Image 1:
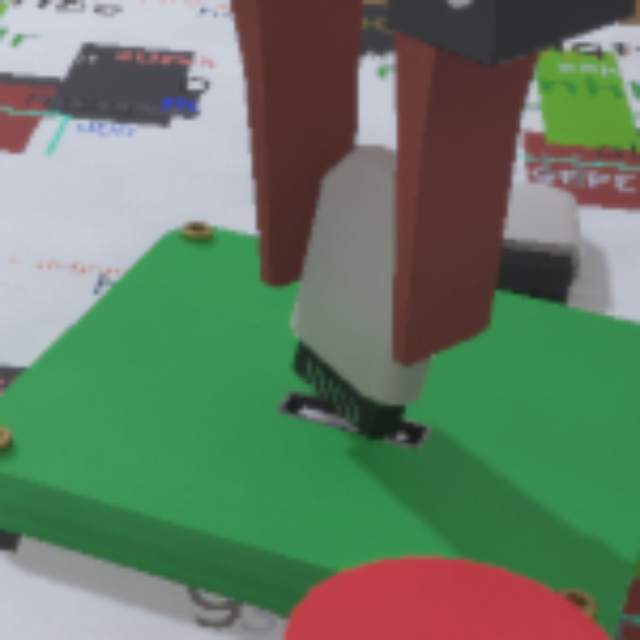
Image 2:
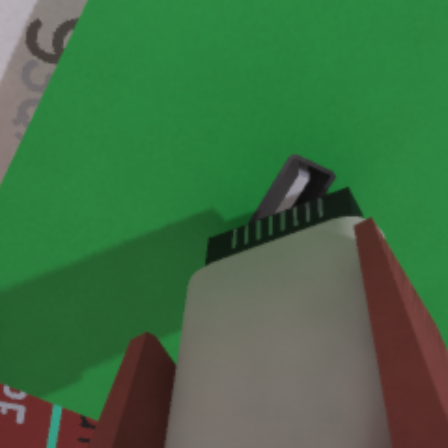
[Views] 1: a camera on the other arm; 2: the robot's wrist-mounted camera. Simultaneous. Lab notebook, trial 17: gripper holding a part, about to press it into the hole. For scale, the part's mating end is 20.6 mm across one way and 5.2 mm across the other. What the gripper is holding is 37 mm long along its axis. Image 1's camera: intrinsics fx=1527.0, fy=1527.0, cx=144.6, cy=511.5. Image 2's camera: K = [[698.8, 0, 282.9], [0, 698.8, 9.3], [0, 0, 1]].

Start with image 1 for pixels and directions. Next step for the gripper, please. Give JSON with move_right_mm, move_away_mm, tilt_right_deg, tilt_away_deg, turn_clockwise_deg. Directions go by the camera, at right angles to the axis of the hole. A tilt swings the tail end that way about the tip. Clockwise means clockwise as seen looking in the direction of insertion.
{"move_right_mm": 1.8, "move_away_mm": -0.9, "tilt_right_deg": -6, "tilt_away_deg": -2, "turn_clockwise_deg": -37}
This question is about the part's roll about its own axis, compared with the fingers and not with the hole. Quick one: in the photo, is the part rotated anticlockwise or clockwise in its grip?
It's rotated clockwise in its grip.
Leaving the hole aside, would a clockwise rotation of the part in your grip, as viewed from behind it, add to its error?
Yes
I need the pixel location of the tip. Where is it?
(343, 403)
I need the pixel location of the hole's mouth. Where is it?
(353, 419)
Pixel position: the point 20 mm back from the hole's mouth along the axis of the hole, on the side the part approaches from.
(369, 300)
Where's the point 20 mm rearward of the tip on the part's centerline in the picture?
(373, 283)
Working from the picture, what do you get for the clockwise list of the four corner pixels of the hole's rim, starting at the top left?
(292, 392), (427, 427), (416, 447), (279, 410)
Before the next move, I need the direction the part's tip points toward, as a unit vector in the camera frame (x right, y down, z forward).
[-0.14, 0.81, 0.57]
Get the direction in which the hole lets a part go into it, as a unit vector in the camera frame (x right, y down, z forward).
[-0.03, 0.81, 0.59]
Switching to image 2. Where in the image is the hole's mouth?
(275, 225)
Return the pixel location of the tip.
(285, 225)
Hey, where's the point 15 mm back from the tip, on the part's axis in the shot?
(286, 316)
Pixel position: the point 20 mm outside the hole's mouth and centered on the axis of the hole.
(274, 336)
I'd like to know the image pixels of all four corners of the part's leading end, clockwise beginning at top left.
(208, 237), (348, 185), (362, 213), (225, 262)
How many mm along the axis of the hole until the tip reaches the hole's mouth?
2 mm
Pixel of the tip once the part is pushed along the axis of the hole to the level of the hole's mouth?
(284, 216)
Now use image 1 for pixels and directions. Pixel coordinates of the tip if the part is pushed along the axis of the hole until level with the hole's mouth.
(341, 414)
